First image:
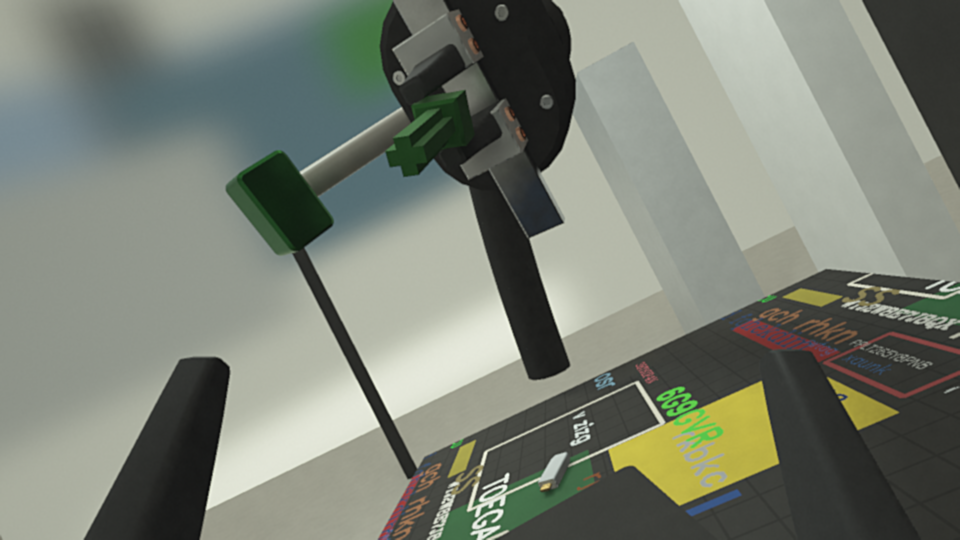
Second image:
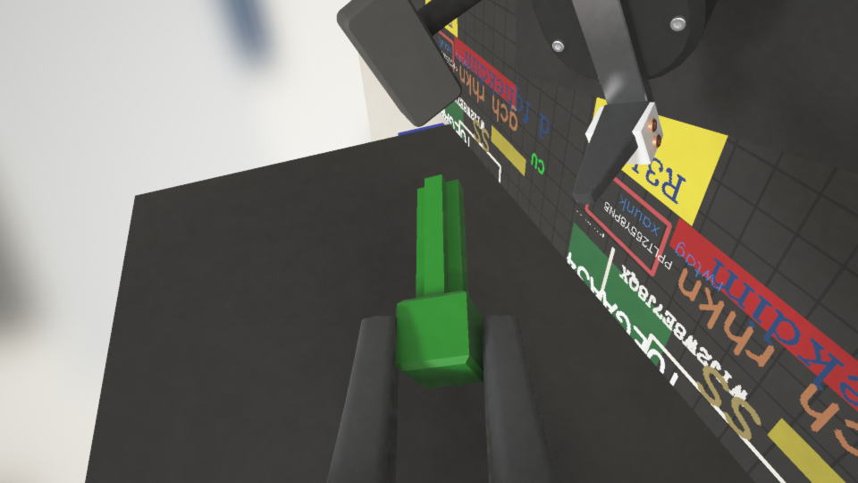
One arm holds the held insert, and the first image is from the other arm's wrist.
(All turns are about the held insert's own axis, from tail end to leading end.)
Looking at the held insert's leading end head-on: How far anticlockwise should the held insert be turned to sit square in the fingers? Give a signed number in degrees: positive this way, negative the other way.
19
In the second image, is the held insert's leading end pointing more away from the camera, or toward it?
away
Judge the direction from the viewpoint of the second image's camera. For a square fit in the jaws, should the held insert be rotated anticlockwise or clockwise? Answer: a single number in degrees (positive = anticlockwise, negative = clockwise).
-19
